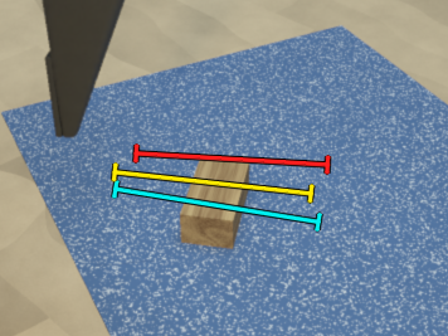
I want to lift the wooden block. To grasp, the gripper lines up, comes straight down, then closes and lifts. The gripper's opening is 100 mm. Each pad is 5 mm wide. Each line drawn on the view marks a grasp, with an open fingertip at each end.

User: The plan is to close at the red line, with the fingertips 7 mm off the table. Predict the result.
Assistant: The fingers miss it, and close on air.
